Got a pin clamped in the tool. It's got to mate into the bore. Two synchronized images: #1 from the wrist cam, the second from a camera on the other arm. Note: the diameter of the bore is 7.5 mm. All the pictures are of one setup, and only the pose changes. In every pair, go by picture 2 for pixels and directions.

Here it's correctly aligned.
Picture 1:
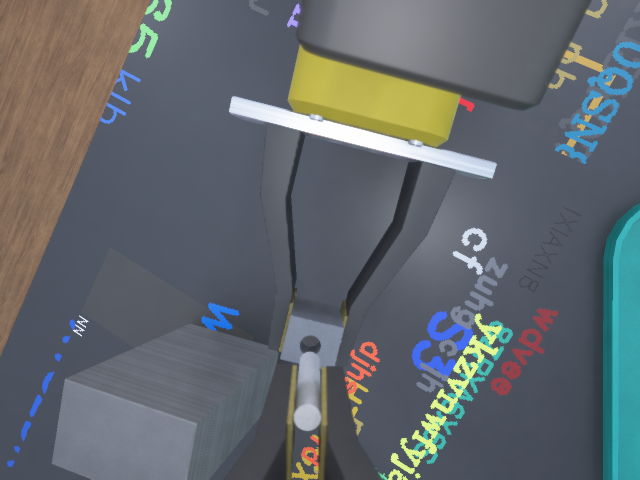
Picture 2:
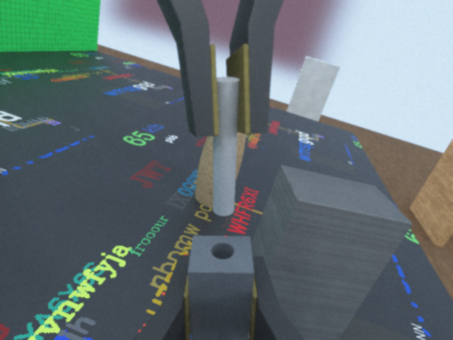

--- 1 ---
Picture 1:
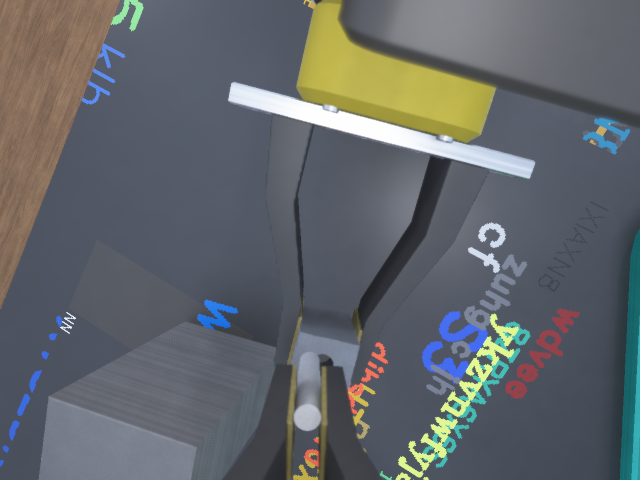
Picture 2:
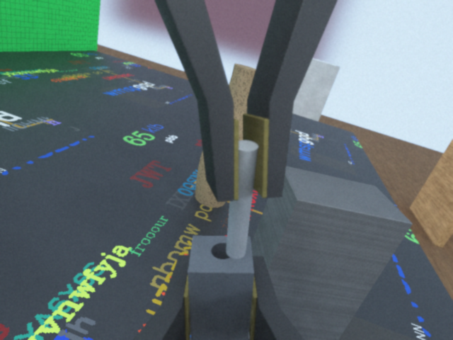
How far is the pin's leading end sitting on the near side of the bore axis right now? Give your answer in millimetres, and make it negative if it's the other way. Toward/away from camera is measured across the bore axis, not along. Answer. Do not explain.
0.4
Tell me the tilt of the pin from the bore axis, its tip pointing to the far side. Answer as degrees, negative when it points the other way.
3
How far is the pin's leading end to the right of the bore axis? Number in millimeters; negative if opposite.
4.2
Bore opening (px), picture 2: (222,250)
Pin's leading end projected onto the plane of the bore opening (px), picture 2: (235,252)

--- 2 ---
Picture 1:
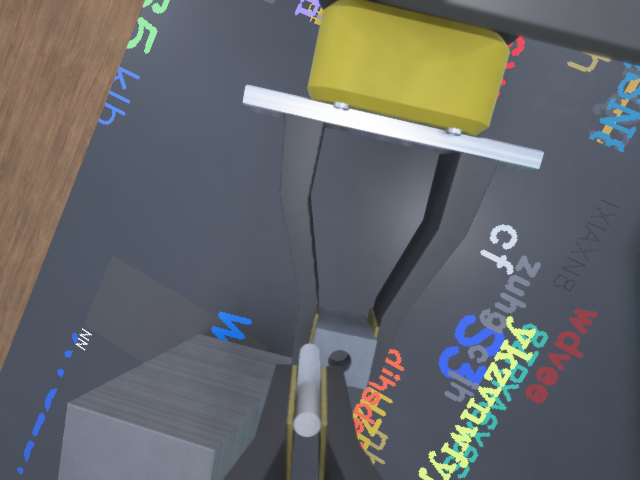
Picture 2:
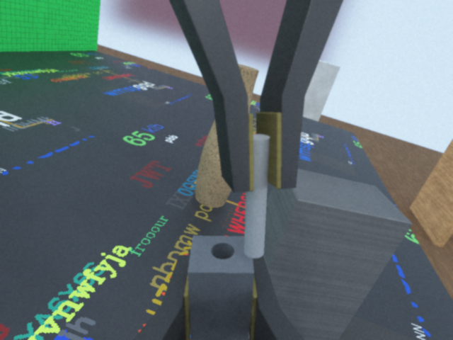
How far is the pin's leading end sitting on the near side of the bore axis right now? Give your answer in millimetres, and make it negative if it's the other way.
0.2
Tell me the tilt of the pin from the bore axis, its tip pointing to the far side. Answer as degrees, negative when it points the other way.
-7
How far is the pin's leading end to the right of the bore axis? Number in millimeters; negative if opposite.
9.9
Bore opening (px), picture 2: (222,250)
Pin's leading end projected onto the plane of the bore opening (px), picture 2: (253,253)

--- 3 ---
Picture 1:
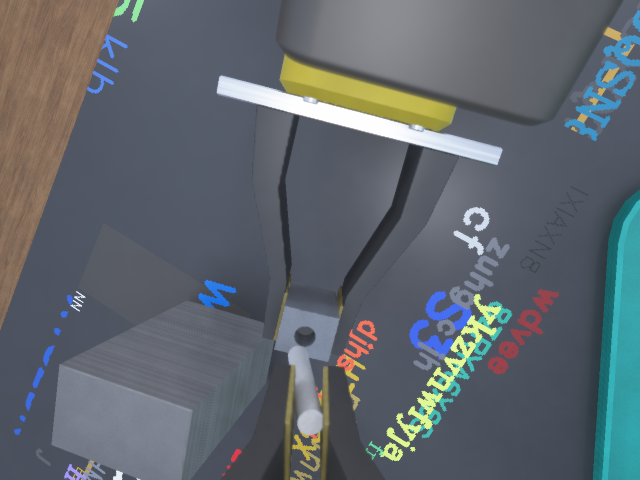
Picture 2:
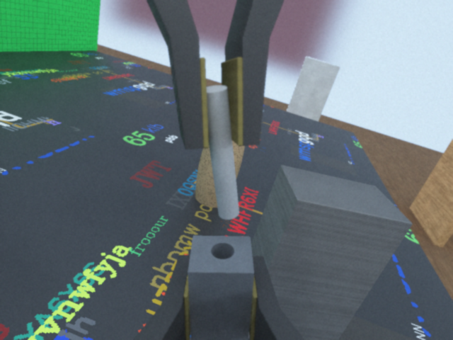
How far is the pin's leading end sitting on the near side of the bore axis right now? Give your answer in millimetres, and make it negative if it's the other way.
-1.1
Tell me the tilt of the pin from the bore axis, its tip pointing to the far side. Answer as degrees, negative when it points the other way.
2
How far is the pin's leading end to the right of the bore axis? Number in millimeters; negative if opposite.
1.6
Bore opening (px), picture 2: (222,250)
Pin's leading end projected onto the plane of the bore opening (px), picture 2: (227,248)

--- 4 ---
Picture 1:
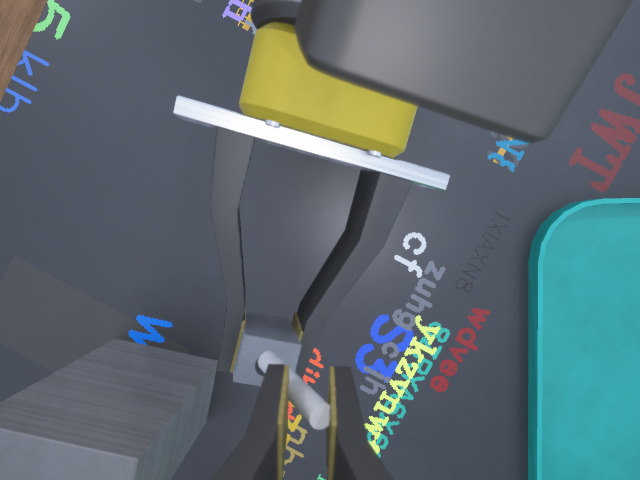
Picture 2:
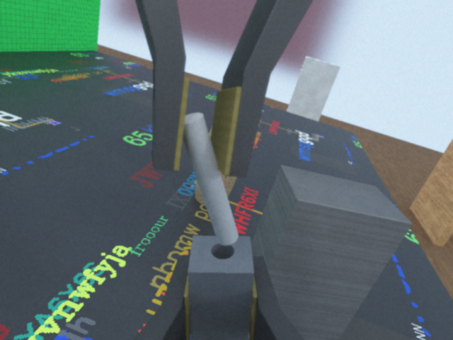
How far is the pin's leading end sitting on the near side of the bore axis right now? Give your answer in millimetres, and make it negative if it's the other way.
4.9
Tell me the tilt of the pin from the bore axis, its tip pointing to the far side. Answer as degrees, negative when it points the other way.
3
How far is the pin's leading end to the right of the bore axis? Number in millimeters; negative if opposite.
1.5
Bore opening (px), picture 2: (222,250)
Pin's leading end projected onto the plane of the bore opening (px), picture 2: (227,262)

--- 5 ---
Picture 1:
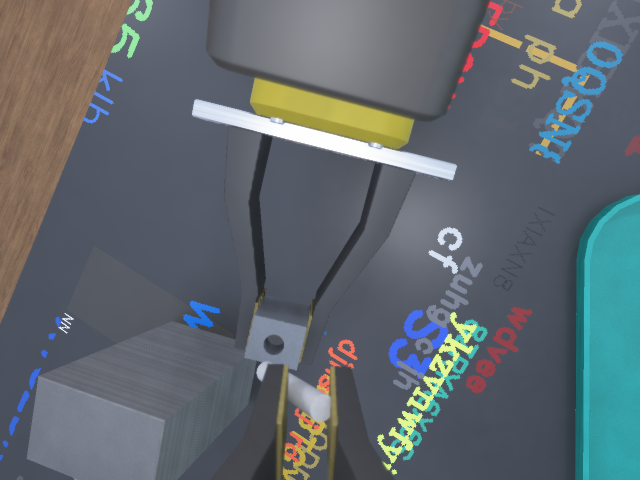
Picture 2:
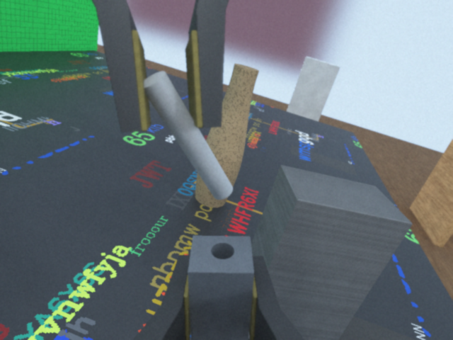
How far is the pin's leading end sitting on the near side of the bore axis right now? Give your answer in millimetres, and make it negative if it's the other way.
-1.5
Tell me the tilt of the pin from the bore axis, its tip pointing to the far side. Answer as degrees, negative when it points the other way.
14
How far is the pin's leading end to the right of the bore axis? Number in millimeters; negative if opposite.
-0.3
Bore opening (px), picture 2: (222,250)
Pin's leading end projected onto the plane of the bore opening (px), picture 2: (221,247)
